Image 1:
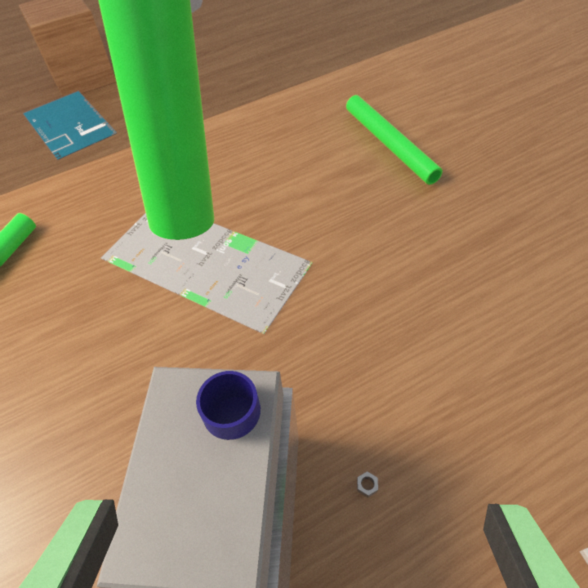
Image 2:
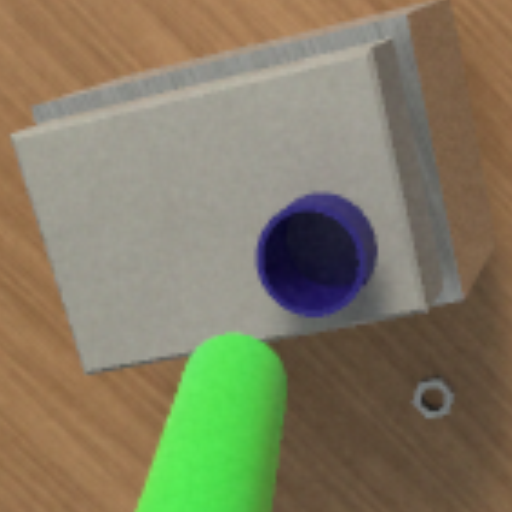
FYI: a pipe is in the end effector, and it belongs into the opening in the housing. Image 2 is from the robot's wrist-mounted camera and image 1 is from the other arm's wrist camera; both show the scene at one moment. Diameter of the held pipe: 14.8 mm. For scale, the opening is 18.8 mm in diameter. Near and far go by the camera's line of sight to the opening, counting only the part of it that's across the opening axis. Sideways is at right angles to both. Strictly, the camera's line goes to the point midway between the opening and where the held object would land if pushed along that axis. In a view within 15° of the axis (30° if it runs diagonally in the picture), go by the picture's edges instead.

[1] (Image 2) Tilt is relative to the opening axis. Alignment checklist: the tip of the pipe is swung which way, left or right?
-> left
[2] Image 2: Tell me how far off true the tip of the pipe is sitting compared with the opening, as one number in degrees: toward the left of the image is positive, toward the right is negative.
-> 12°
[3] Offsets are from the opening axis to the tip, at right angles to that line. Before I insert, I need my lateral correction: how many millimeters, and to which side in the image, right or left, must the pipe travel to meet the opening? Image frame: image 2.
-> 8 mm, left
